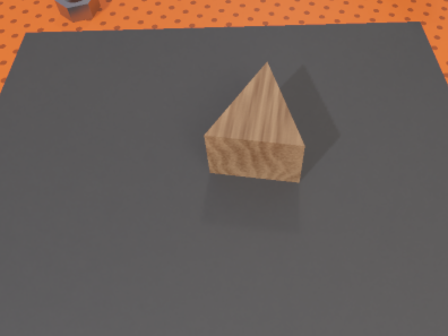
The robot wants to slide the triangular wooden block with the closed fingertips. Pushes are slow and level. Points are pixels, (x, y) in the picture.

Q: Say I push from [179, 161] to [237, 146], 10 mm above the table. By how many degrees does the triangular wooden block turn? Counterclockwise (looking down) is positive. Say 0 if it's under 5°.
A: 28
